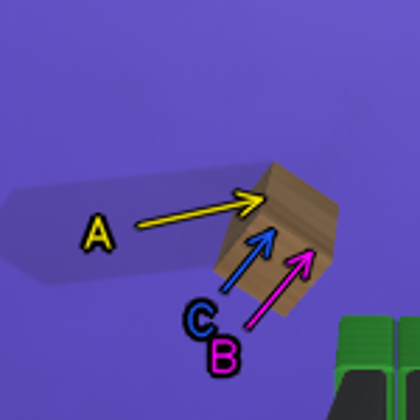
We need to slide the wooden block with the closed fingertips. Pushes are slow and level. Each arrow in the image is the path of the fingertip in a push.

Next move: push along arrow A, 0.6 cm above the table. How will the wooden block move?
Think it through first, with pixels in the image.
The push goes from (138, 225) to (261, 199).
In the image, it goes mostly right.
The center of mass is at (279, 236). Projected to the push's height, it's at (283, 219).
The push's line passes above the center of mass.
Pushing right, above the center of mass, turns it clockwise.
Answer: It slides, and turns clockwise by about 15° (seen from above).
